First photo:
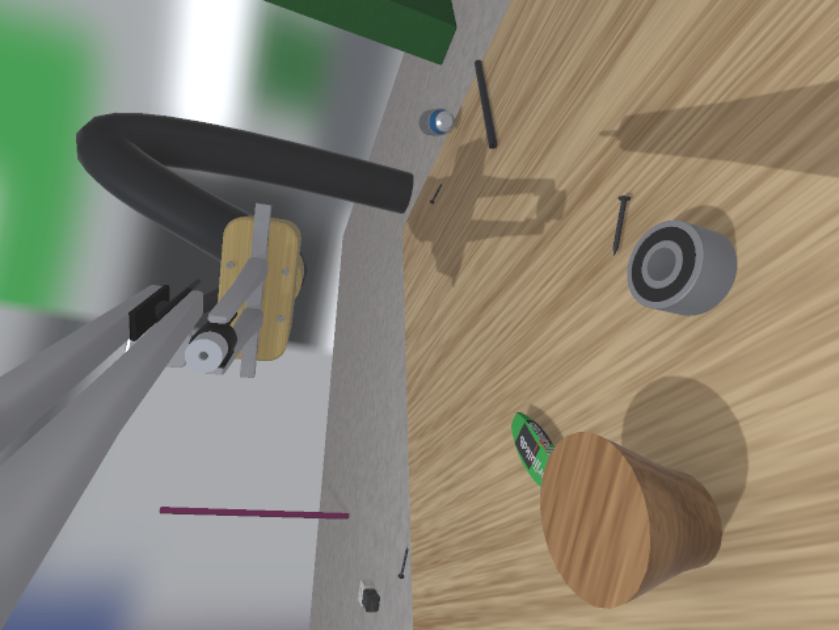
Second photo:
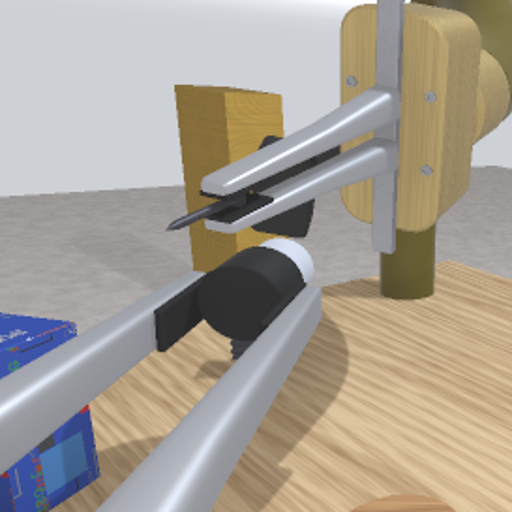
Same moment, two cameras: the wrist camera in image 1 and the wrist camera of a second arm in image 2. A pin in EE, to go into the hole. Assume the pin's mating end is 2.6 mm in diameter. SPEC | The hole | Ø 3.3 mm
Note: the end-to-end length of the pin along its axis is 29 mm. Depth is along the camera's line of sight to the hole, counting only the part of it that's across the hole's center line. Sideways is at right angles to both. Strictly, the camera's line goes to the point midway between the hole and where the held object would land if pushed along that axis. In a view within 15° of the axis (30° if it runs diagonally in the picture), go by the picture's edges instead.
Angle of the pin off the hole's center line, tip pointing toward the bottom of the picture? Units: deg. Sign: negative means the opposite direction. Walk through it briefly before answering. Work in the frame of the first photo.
Tip at (200, 279)
10 mm back along its center line: (189, 288)
If it were straight, that would be at (192, 283)
The difference has a component of 5.0 px toward the bottom of the picture
At about 2.94 px/mm, that's 5.0 / 2.94 = 1.7 mm
Its rear end leans asin(1.7 / 10) = 10° that way, so its tip points toward the top of the picture
So: -10
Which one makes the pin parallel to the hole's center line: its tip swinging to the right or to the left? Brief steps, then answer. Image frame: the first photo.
Tip at (200, 279)
10 mm back along its center line: (189, 288)
If it were straight, that would be at (192, 283)
The difference has a component of 3.8 px to the left
At about 3.21 px/mm, that's 3.8 / 3.21 = 1.2 mm
Its rear end leans asin(1.2 / 10) = 7° that way, so its tip points to the right
So: Left
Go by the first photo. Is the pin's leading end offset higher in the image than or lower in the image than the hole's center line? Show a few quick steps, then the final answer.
Tip at (200, 279), hole at (203, 356)
Gap along the axis ≈ 14.9 mm
Pushed straight in, it lands at (210, 272)
Its miss has a component of 82.9 px toward the top of the picture
Scale that way ≈ 2.46 px/mm
Offset = 82.9 / 2.46 = 33.7 mm
So: Higher
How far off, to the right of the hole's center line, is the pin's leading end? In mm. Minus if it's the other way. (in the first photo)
5.6
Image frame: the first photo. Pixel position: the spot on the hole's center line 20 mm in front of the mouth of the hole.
(189, 374)
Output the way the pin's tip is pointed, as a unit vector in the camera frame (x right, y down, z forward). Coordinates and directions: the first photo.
[-0.08, -0.36, 0.93]
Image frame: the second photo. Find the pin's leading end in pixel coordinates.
(166, 230)
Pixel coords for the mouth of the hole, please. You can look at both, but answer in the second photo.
(283, 266)
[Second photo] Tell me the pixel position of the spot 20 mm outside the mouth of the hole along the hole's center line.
(310, 241)
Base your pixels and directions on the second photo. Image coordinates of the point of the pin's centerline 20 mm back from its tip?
(216, 206)
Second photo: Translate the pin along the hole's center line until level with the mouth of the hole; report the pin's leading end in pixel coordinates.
(131, 247)
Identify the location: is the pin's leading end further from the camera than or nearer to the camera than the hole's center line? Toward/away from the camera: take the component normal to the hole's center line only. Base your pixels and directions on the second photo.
Further
